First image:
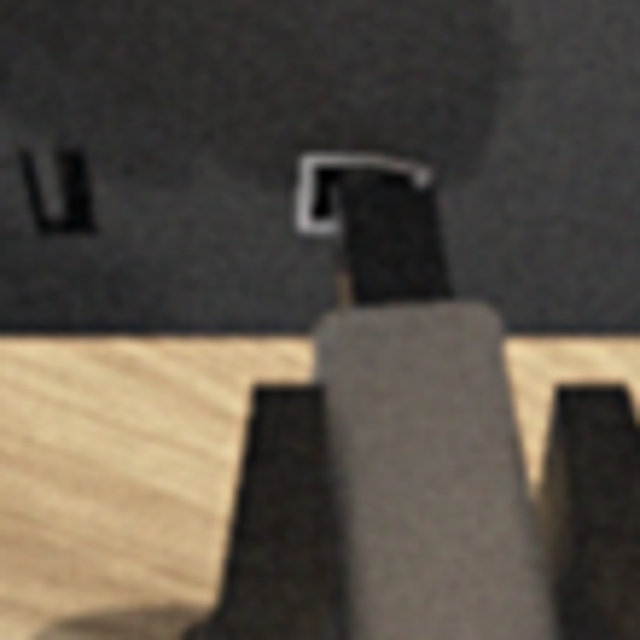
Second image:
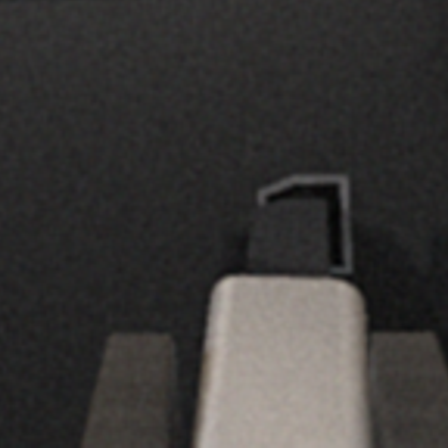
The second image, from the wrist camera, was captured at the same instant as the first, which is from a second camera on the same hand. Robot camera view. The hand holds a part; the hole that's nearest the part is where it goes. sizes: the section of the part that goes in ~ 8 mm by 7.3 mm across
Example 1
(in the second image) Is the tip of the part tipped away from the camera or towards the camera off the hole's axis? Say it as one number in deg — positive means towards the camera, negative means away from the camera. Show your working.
If it were straight, the part would be seen about 28° from end-on
It's seen about 36° from end-on
Its tail end leans 36 - 28 = 8° away from the camera, so its tip points towards the camera
So: +8

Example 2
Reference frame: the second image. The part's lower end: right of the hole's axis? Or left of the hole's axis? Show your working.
Tip at (290, 234), hole at (304, 224)
Gap along the axis ≈ 1.7 mm
Pushed straight in, it lands at (289, 225)
Its miss has a component of 14.5 px left
Scale that way ≈ 9.87 px/mm
Offset = 14.5 / 9.87 = 1.5 mm
So: Left

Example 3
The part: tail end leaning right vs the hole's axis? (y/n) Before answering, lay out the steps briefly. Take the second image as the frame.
Tip at (290, 234)
20 mm back along its center line: (286, 406)
If it were straight, that would be at (304, 371)
The difference has a component of 21.2 px left
At about 12.78 px/mm, that's 21.2 / 12.78 = 1.7 mm
Its tail end leans asin(1.7 / 20) = 5° that way, so its tip points right
So: No

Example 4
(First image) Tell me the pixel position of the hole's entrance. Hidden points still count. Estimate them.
(362, 194)

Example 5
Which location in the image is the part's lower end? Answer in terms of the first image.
(382, 213)

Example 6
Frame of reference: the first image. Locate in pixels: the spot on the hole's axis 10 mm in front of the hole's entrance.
(365, 313)

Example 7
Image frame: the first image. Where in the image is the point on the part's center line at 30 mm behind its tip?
(436, 573)

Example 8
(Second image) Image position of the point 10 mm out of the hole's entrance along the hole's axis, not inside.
(311, 282)

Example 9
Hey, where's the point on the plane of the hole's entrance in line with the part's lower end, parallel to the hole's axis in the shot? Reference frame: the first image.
(382, 193)
